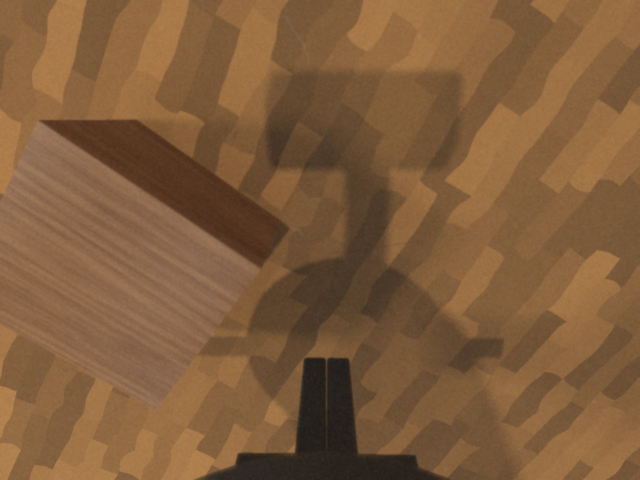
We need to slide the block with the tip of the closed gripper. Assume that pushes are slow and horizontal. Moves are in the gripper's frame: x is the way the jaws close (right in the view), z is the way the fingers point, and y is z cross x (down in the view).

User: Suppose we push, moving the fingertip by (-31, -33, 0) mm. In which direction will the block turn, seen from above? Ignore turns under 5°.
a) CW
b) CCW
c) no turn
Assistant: b
